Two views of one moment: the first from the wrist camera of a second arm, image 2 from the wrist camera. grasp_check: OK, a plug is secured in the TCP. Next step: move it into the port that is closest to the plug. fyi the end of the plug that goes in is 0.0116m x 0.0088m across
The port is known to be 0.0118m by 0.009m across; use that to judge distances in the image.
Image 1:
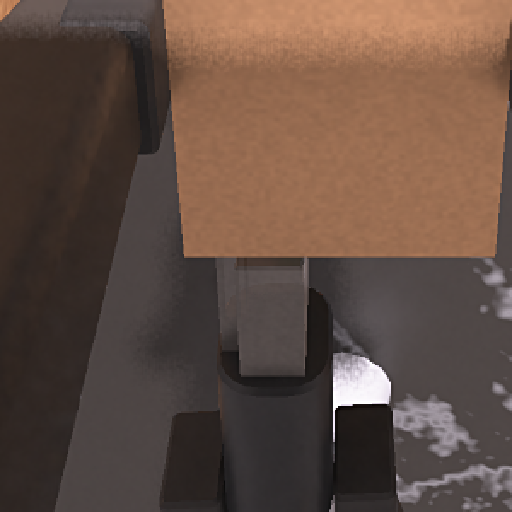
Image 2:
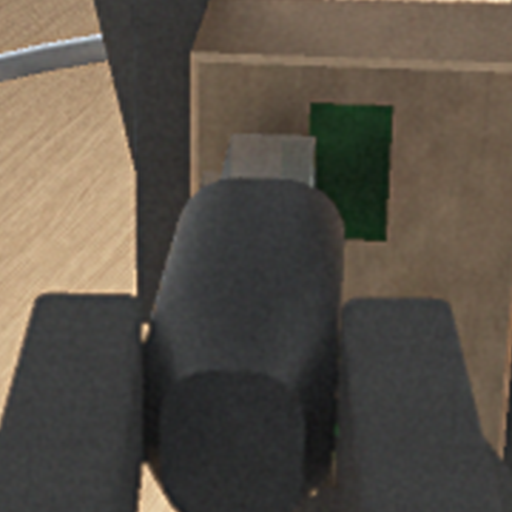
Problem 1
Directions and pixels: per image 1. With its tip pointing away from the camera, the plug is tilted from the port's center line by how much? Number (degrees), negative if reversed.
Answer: 0.0
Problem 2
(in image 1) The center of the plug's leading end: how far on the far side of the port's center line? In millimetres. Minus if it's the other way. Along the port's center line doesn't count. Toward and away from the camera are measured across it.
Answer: 1
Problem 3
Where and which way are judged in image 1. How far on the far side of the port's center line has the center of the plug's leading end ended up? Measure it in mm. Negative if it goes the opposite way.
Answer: 1
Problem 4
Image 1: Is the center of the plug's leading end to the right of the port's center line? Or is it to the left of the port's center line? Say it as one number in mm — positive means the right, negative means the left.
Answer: -6
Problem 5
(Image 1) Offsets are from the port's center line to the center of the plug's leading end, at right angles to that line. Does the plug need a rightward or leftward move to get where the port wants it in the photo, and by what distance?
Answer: Rightward, 6 mm
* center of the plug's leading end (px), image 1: (271,225)
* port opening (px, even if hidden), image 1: (331,189)
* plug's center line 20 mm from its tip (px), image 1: (276,366)
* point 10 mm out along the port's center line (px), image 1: (332,266)
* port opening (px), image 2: (348,173)
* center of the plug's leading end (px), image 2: (272,203)
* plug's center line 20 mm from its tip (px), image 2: (256,299)
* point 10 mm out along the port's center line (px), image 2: (346,214)
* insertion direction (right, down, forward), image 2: [0.06, -0.43, 0.90]
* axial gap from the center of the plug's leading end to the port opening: 5 mm
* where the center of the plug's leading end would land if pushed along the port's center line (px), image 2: (275,181)
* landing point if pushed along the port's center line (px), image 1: (270,182)
